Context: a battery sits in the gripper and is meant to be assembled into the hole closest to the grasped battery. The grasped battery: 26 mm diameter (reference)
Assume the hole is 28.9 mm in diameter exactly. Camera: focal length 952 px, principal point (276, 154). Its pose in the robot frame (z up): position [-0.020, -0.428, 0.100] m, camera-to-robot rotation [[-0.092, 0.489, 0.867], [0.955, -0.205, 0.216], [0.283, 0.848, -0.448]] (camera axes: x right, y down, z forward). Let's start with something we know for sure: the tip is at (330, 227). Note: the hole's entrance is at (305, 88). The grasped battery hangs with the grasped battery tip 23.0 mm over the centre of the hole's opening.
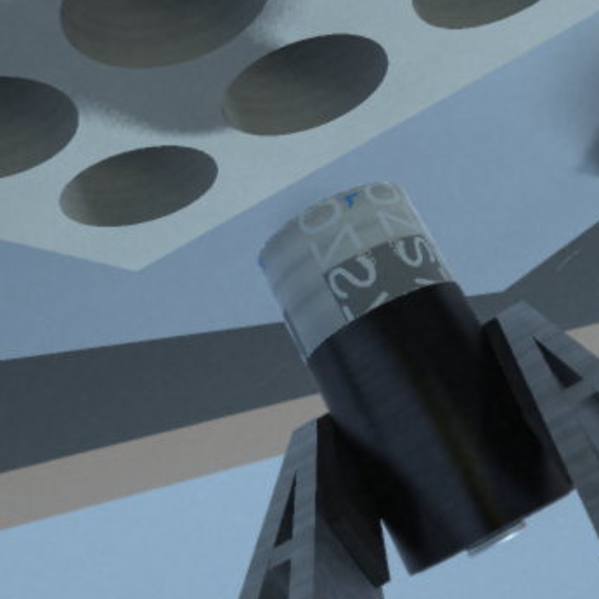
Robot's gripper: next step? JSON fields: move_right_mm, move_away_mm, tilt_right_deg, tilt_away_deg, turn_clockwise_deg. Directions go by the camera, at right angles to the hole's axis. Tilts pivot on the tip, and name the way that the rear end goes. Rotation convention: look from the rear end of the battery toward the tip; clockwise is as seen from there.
{"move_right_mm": 3.8, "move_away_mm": -4.1, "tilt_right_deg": -8, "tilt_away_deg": -3, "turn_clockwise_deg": 0}
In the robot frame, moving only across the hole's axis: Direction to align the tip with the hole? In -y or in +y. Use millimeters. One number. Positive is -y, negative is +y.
-2
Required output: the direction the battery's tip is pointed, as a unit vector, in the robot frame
[0.00, -0.15, -0.99]
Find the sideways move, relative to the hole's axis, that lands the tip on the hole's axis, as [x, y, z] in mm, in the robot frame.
[-5.0, 2.5, 0.0]
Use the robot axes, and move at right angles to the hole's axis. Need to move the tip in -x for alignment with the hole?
Yes
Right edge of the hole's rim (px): (388, 58)
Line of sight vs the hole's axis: 60.2 deg
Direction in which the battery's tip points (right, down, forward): [-0.43, -0.81, 0.41]
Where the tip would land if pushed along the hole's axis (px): (288, 107)
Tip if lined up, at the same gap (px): (349, 210)
